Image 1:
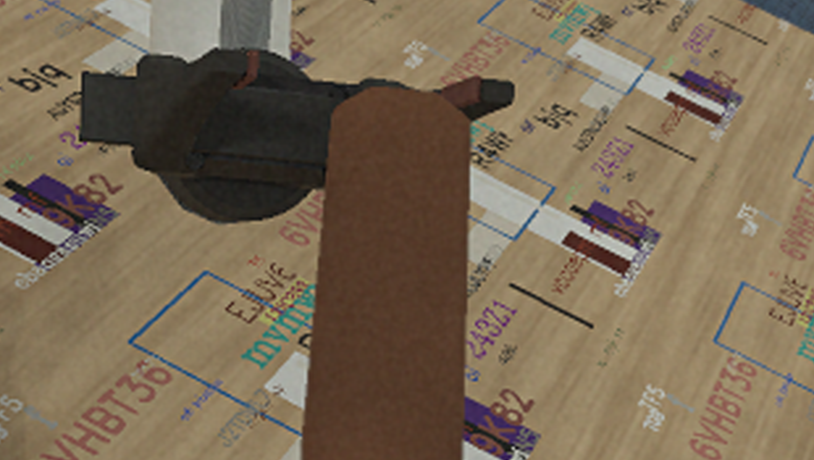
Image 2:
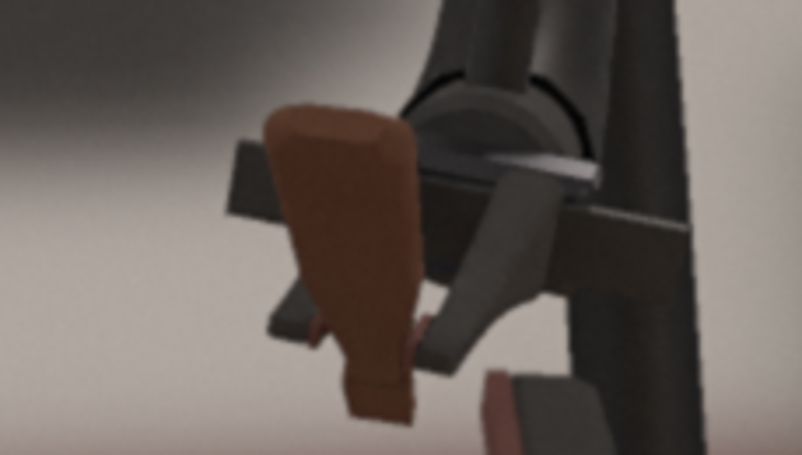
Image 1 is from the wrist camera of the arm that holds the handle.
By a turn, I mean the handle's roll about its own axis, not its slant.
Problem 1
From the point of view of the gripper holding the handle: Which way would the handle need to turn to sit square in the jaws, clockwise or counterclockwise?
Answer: Counterclockwise
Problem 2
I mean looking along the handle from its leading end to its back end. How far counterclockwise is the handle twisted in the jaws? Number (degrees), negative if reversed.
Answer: 5
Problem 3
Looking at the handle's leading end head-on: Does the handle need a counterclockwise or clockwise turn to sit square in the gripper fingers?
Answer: Clockwise
